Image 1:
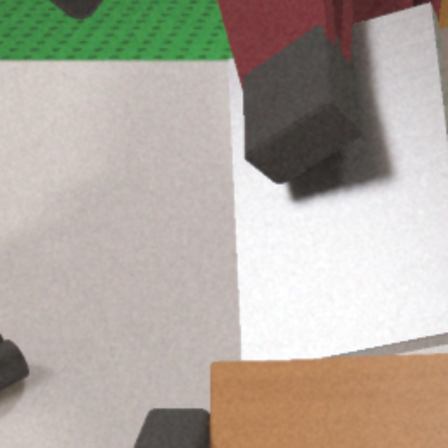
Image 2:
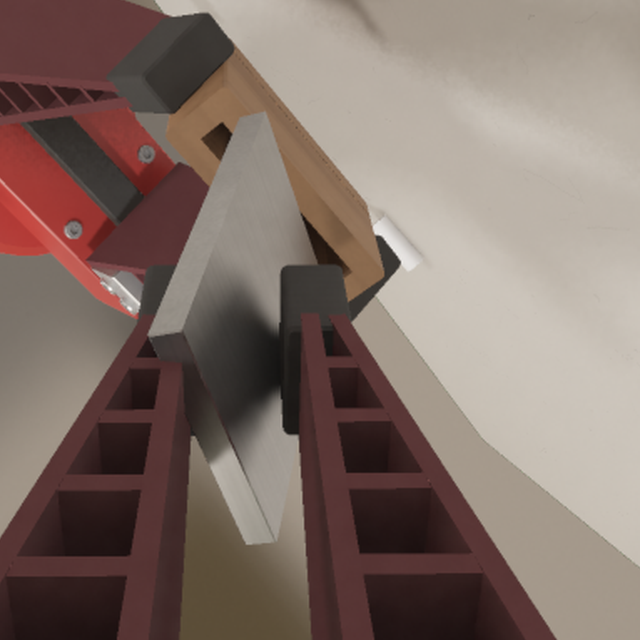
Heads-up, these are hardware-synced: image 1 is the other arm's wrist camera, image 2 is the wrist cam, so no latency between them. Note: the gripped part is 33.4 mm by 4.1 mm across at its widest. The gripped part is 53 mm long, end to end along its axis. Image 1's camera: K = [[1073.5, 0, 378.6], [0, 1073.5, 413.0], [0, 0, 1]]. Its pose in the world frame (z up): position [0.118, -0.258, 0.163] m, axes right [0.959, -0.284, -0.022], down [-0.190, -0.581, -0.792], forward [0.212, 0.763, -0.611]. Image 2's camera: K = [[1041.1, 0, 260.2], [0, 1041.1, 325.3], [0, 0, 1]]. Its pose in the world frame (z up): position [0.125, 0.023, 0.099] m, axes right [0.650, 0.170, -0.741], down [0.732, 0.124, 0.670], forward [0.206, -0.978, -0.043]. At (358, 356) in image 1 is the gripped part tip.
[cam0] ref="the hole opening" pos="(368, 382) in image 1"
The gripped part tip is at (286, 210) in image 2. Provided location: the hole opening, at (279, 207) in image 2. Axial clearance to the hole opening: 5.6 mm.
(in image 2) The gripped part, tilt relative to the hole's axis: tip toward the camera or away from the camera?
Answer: Toward

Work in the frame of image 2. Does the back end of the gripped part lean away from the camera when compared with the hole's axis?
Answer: Yes

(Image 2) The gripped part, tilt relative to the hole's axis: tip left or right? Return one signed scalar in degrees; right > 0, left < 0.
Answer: 11

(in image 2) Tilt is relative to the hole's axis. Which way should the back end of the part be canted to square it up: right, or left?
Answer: It should be canted right.

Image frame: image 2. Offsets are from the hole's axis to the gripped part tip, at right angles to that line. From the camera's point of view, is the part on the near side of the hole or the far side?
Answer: The near side.

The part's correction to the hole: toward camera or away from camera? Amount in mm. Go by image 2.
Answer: Away from camera, 2 mm.

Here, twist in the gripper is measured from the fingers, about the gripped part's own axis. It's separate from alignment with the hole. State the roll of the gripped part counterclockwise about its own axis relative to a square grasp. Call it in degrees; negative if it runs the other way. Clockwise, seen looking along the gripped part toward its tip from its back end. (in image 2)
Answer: 19

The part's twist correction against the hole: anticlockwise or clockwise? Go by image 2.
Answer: The twist correction is anticlockwise.

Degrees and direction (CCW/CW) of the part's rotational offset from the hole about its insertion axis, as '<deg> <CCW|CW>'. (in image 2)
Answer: 21 CW
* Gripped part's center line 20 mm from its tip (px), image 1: (347, 229)
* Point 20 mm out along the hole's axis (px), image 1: (359, 267)
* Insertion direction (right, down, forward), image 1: [0.08, 0.85, -0.52]
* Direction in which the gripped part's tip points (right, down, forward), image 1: [0.08, 0.95, -0.31]
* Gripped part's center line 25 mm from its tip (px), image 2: (258, 303)
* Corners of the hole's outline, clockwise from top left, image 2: (200, 138), (222, 121), (352, 272), (331, 287)
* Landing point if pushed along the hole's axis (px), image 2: (285, 195)
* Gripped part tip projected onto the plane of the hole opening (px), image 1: (360, 390)
